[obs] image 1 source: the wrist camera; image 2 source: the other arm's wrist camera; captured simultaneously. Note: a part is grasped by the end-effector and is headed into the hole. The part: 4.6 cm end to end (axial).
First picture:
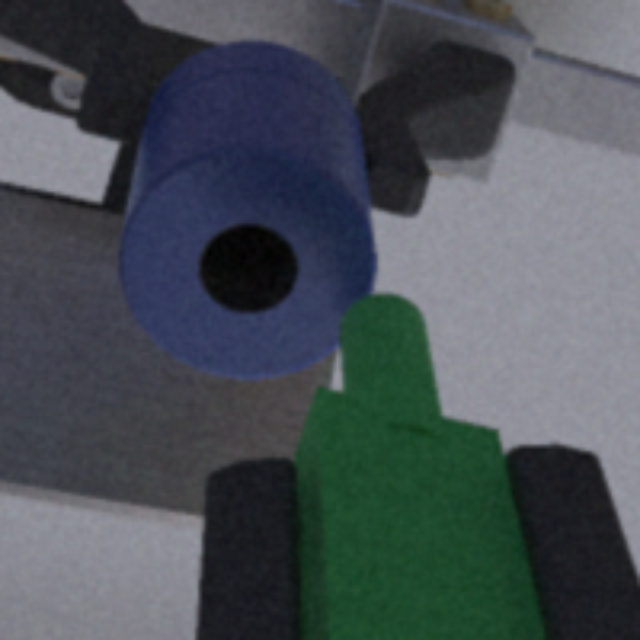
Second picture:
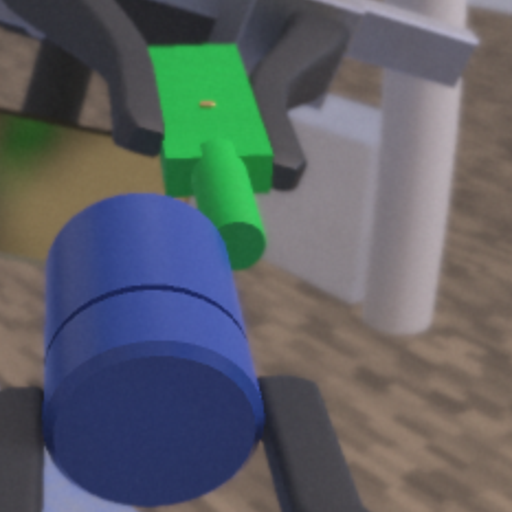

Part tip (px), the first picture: (382, 329)
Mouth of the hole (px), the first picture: (248, 269)
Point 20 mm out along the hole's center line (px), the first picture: (243, 418)
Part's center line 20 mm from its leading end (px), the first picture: (403, 489)
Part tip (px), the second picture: (236, 247)
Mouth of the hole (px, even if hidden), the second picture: (137, 271)
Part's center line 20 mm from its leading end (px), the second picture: (213, 153)
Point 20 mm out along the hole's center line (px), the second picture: (126, 173)
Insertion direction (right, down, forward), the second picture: [0.04, 0.60, -0.80]
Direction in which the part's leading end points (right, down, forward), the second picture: [0.04, 0.60, -0.80]
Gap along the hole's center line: 1.9 mm
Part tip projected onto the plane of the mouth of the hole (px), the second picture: (239, 257)
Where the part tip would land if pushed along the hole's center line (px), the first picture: (380, 317)
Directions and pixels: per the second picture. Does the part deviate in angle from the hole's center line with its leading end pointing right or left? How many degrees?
0°
